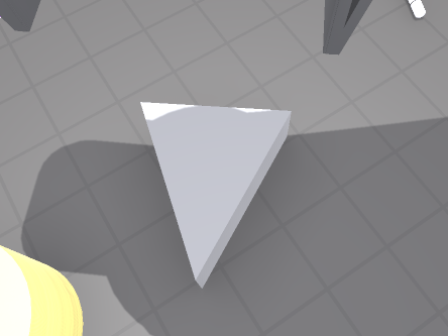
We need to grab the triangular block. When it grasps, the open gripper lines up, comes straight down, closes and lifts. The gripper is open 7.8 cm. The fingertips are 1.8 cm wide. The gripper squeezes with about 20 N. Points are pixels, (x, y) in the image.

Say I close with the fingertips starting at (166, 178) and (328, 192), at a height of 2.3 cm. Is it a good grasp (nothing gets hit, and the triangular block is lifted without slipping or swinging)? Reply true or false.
false
